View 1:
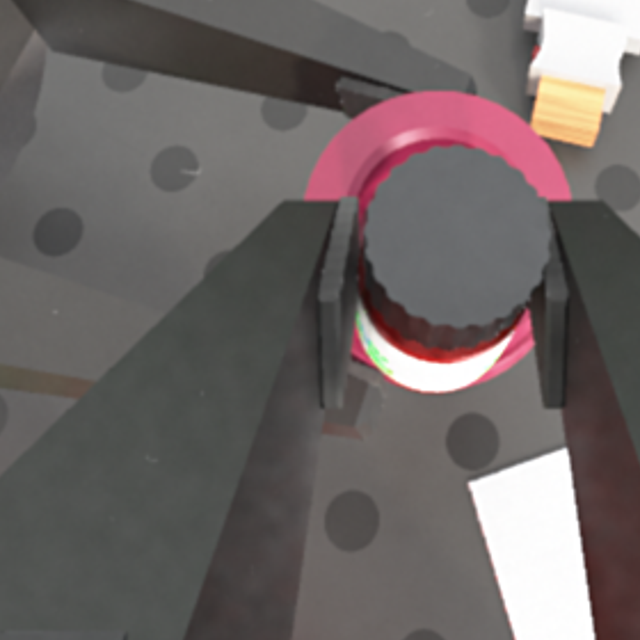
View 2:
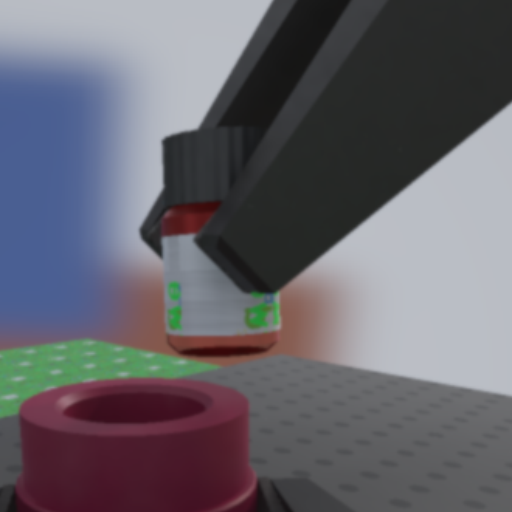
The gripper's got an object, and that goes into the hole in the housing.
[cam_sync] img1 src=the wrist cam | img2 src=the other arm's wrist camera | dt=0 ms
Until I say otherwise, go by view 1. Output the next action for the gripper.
Swing the object's rear end 3° to the left, pivoting on its leading end. Shift the object 1.8 cm further from the camera. Then push it straight in.
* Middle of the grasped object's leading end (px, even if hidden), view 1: [431, 315]
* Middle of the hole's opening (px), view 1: [438, 214]
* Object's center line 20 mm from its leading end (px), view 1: [443, 278]
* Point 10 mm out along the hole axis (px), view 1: [440, 192]
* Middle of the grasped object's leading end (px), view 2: [222, 351]
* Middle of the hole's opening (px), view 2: [134, 401]
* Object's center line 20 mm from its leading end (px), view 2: [220, 244]
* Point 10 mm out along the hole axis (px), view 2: [132, 349]
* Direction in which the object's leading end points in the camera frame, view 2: [0.04, 0.99, 0.16]
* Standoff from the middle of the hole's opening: 0.8 cm
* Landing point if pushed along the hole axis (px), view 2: [222, 394]
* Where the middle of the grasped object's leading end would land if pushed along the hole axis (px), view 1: [430, 328]
